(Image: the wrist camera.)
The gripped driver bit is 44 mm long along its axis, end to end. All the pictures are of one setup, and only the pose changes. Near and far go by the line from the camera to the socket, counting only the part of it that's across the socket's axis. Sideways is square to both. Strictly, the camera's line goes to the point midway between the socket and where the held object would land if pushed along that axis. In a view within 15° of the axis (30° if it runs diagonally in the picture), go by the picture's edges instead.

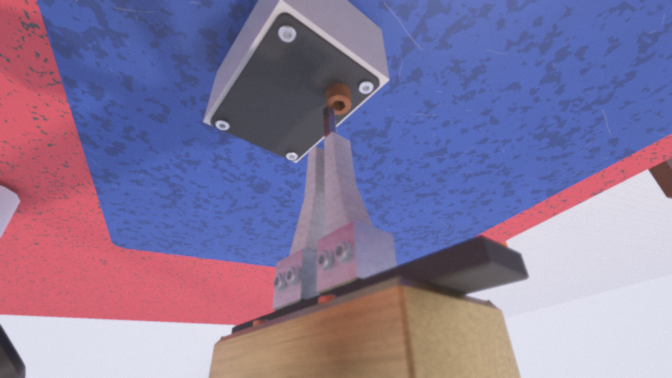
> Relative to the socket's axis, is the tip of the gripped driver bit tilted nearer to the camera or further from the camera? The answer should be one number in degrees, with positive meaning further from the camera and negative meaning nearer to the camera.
-1
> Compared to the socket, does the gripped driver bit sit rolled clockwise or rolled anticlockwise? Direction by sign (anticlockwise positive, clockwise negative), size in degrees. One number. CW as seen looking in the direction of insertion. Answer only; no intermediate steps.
-14
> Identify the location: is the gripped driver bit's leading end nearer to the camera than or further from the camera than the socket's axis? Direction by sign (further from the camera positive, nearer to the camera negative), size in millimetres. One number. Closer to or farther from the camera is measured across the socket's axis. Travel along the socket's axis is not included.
2.1
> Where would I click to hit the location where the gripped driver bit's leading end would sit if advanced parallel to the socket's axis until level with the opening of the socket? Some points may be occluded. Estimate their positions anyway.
(329, 109)

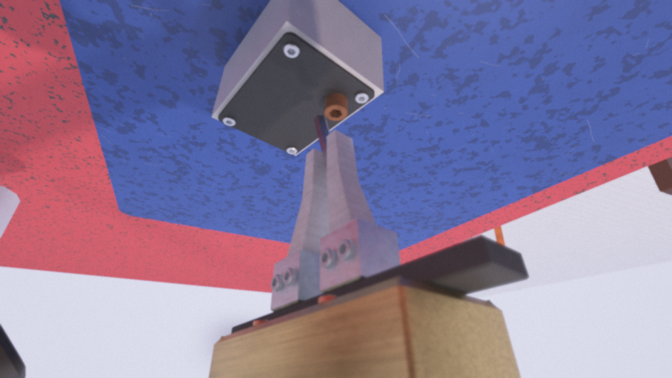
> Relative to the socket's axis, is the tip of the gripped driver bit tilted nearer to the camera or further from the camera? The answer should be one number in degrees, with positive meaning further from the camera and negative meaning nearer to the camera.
14
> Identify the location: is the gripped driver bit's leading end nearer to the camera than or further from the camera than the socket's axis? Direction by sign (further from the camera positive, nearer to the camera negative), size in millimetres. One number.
-5.0
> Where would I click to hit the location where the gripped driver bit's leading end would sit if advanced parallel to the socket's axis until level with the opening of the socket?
(320, 105)

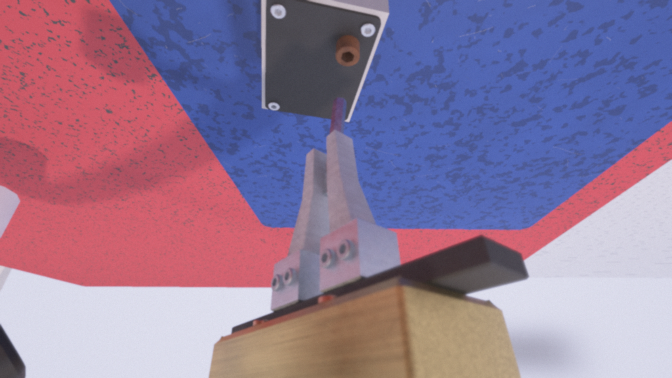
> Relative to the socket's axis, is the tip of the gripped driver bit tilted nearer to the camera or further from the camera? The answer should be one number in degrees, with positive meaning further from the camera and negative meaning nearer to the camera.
-6
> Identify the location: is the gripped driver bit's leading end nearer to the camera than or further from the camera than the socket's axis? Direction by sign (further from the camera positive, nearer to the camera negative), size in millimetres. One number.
-0.5
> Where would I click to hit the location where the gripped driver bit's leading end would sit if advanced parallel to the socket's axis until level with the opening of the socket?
(341, 56)

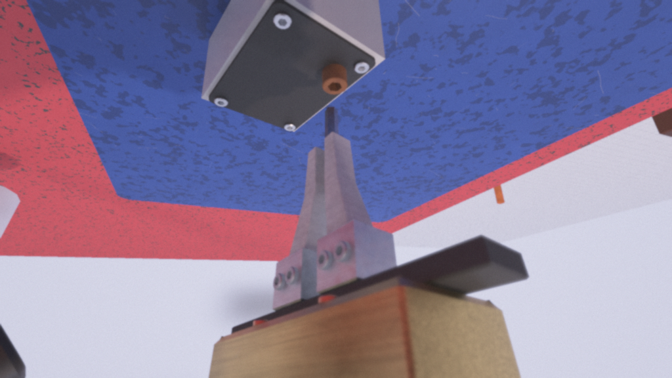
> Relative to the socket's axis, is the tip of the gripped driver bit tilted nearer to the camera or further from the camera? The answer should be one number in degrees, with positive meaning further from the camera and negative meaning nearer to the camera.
12
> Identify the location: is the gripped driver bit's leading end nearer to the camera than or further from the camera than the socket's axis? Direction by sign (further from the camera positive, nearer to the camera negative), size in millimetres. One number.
2.6
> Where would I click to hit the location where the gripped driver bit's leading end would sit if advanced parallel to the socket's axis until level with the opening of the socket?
(330, 90)

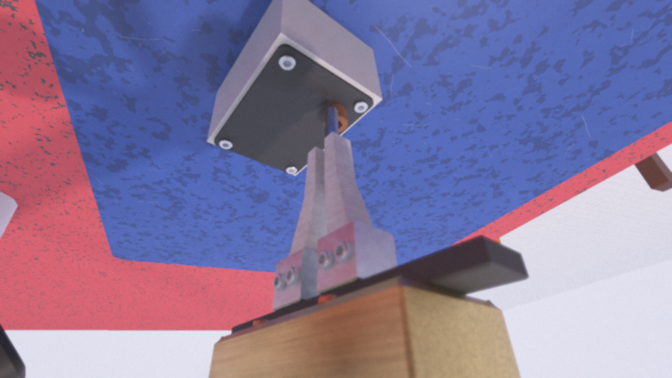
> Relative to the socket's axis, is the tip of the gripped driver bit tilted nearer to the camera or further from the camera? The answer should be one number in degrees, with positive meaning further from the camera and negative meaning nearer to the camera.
0
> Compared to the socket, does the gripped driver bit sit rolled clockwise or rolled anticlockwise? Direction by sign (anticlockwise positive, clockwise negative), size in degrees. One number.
8
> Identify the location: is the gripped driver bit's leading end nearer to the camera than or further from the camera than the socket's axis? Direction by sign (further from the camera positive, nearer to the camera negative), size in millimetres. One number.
-9.6
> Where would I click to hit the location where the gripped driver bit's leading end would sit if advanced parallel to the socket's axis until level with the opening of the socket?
(331, 110)

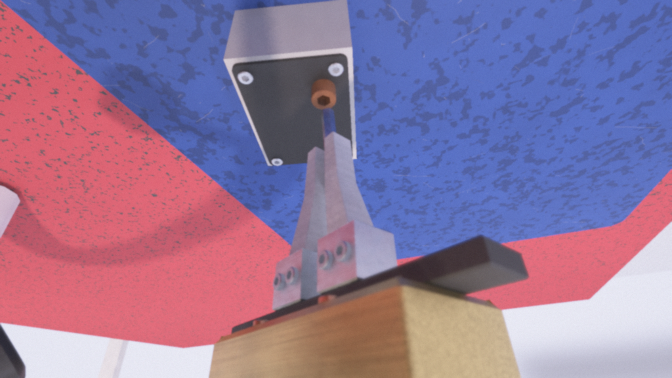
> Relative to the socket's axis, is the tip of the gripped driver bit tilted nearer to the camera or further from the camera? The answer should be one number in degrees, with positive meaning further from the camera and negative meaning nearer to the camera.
1
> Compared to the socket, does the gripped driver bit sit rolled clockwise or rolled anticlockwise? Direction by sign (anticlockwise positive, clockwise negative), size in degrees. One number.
-21
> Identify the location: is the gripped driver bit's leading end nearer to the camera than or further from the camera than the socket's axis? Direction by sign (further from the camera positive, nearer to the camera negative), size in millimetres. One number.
0.9
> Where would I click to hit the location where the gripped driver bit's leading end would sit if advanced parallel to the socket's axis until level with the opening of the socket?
(327, 102)

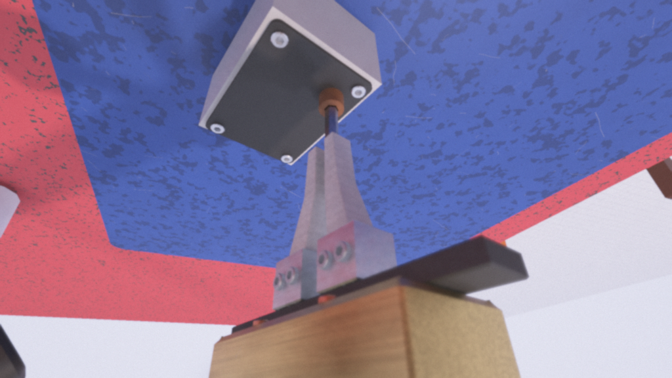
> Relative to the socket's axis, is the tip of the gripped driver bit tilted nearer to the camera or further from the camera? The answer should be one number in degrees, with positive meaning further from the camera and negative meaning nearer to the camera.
0
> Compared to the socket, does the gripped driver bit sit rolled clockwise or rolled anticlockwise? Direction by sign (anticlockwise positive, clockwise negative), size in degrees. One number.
0
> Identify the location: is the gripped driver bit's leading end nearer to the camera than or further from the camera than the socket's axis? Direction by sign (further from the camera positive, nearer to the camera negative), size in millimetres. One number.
0.0
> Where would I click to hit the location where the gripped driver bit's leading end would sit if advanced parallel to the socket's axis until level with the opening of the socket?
(331, 110)

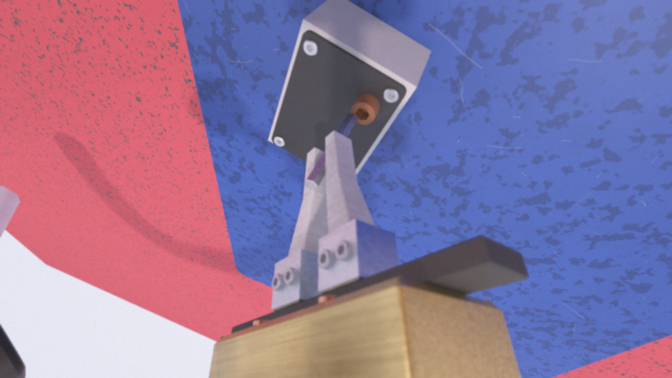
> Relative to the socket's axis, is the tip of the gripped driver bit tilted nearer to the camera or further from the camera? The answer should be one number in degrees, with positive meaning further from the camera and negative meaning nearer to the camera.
-4
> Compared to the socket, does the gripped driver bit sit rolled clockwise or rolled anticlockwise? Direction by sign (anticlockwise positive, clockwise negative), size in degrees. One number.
-1
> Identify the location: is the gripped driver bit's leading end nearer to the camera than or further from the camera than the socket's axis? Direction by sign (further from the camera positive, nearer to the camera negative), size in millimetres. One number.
2.5
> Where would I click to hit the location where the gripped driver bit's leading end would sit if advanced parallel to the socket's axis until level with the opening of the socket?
(354, 114)
